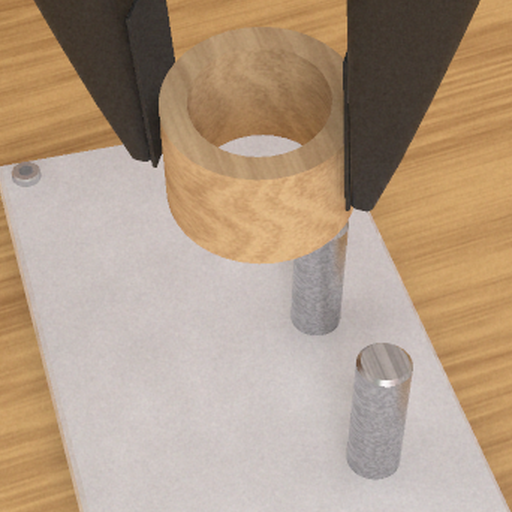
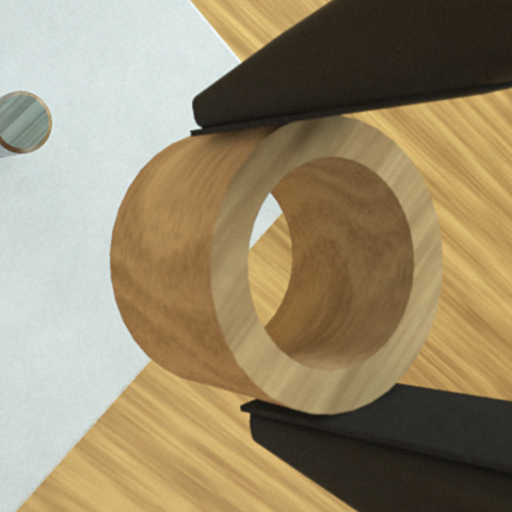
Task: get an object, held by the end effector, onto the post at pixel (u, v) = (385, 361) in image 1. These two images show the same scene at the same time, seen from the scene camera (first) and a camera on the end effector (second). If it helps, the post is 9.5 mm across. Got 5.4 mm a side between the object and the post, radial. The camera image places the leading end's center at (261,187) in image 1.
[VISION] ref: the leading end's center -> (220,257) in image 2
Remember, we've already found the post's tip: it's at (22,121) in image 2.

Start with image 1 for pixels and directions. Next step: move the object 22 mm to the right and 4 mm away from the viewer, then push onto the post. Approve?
No. Swing the object's back end 8° away from the viewer, pivoting on its leading end. Then make that move, and slide it straight on.
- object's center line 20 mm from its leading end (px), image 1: (259,100)
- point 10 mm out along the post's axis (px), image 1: (389,322)
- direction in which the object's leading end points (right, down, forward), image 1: [0.10, 0.62, 0.78]
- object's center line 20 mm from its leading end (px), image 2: (335,263)
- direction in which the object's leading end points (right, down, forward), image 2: [-0.51, 0.03, 0.86]
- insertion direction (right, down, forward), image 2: [-0.38, 0.01, 0.92]
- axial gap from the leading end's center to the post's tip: 43 mm
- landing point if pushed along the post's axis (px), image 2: (101,241)
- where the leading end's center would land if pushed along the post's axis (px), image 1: (254,368)
